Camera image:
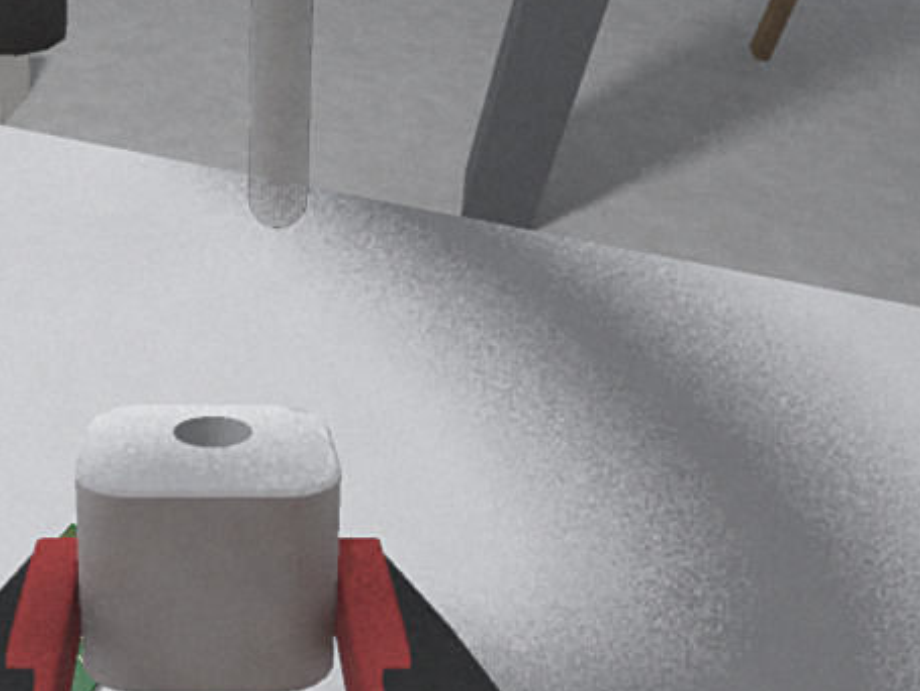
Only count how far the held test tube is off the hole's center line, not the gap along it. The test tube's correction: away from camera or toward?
Toward the camera.
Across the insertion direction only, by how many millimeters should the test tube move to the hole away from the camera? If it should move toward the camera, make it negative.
-9 mm
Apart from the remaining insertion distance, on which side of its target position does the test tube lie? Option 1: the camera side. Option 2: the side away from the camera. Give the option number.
2
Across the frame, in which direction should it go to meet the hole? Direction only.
left
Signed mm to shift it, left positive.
9 mm
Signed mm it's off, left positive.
-9 mm
